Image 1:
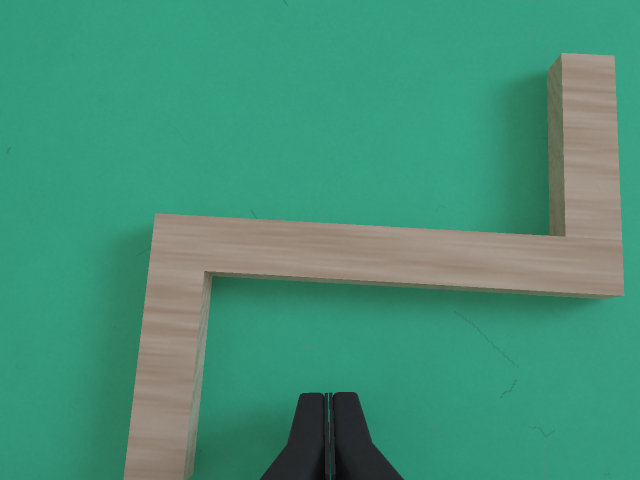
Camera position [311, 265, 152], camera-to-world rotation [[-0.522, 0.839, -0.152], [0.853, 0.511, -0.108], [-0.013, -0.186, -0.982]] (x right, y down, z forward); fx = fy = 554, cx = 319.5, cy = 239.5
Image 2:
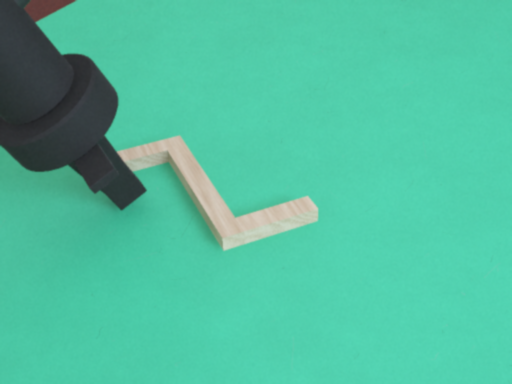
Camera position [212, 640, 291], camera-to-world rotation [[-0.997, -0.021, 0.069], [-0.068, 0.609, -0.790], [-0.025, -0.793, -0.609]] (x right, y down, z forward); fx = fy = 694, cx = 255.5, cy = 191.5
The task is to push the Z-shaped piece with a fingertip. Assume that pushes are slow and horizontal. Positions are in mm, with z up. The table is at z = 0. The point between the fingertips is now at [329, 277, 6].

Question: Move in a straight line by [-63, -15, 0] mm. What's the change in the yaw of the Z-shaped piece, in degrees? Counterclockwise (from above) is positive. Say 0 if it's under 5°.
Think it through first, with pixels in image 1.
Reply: The push goes from [329, 431] to [402, 195].
In image 1, it goes mostly up.
The center of mass is at [383, 256].
The push's line passes through the center of mass.
Pushing up, through the center of mass, slides it with almost no turn.
Answer: 0
